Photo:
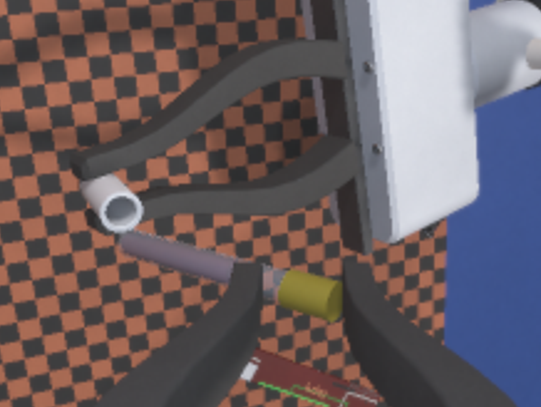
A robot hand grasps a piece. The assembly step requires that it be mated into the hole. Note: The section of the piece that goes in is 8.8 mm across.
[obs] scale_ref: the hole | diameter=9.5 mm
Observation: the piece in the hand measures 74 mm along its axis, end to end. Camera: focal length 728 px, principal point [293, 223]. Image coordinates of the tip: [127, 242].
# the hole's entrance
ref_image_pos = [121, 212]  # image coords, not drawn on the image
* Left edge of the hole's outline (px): [106, 214]
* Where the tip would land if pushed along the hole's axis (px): [123, 237]
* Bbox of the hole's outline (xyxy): [106, 197, 136, 226]
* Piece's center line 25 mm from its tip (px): [190, 260]
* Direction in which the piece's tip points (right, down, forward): [-0.84, -0.19, 0.50]
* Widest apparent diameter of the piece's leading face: 26 px
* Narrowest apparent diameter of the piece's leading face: 18 px
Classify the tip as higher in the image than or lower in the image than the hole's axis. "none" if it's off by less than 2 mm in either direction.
Lower
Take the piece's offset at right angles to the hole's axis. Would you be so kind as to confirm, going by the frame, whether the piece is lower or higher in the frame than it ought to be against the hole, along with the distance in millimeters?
Lower, 8.2 mm
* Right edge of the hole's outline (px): [136, 210]
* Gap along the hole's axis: 5.0 mm
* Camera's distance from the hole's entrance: 23.1 cm
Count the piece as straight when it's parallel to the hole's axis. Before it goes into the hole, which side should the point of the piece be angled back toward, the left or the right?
It should be angled back toward the right.
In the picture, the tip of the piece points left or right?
left
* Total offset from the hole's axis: 8.2 mm
